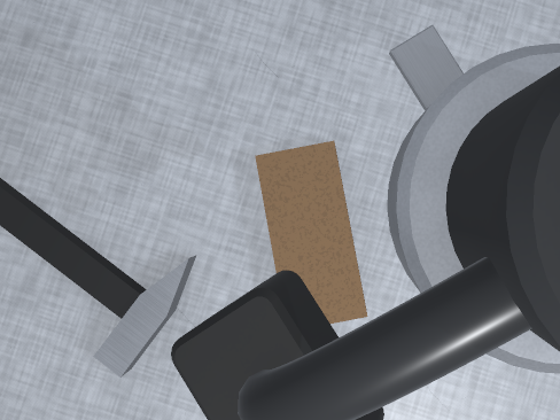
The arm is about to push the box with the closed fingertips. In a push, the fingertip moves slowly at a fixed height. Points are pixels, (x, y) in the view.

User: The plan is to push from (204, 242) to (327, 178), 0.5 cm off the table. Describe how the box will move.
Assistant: It slides, and turns clockwise by about 45° (seen from above).
